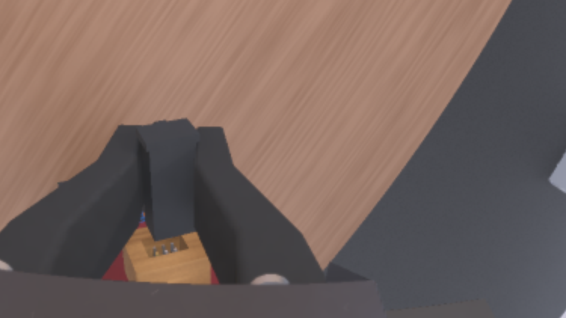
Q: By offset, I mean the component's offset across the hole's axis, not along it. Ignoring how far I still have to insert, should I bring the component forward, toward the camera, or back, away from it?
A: I should bring it back.
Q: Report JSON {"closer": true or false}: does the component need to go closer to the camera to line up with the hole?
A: {"closer": false}
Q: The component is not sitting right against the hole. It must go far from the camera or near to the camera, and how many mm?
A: Far from the camera, by 5.9 mm.
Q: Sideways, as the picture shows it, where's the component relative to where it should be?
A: Too far right
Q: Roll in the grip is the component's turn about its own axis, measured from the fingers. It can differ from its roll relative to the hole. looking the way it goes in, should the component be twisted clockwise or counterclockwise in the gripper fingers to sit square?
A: clockwise
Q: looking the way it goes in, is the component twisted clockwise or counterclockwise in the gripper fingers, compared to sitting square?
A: counterclockwise
